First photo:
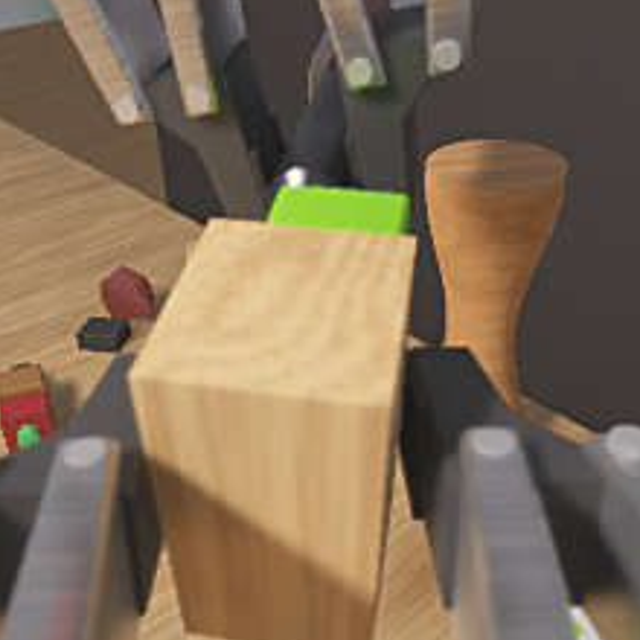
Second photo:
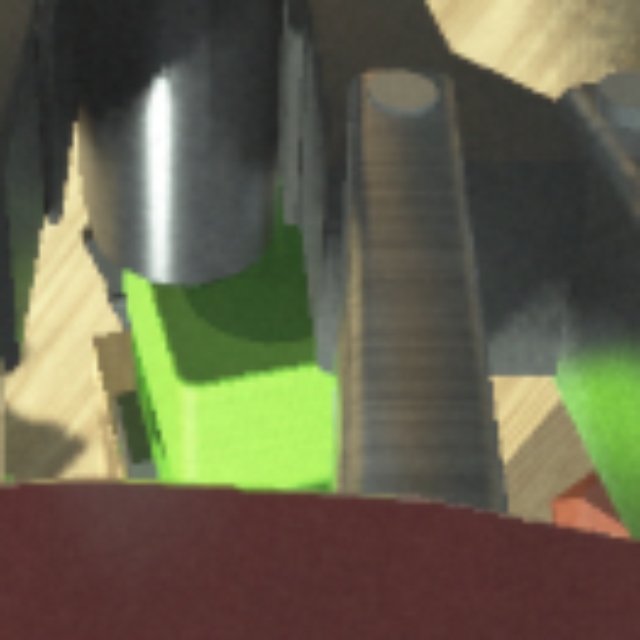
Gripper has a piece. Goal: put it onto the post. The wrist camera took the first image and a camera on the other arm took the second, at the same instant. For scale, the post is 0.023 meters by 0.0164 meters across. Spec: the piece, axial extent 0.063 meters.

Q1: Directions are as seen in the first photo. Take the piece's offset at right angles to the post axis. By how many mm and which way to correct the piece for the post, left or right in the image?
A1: 8.8 mm left
